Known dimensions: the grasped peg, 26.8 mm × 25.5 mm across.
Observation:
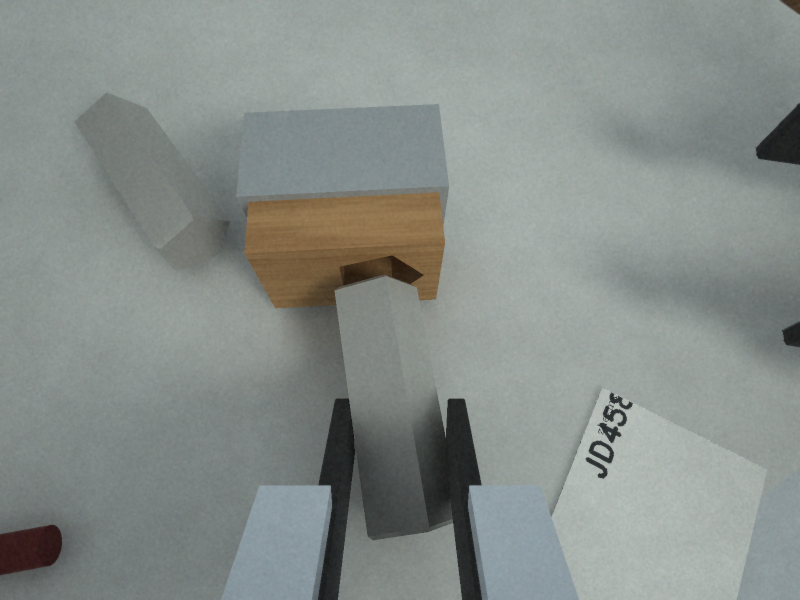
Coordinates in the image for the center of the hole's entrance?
x=378, y=277

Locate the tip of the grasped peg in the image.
x=372, y=290

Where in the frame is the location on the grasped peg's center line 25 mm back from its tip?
x=384, y=367

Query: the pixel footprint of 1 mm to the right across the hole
3.1

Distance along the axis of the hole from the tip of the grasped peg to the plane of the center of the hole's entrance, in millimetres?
4.2 mm

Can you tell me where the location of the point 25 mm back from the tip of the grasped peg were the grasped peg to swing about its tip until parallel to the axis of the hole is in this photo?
x=375, y=366

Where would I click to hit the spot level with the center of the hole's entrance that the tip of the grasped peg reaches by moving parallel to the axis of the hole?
x=372, y=278

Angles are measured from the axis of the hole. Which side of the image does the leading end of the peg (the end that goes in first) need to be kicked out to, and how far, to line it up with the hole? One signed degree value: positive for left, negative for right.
-6.2°

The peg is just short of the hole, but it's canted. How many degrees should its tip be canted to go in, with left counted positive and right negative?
-6.2°

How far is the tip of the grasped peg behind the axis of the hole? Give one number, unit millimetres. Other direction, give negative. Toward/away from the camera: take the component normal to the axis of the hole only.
+0.7

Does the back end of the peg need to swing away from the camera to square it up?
No

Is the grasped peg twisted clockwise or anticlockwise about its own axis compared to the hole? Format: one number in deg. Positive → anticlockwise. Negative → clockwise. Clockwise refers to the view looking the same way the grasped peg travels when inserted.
0.0
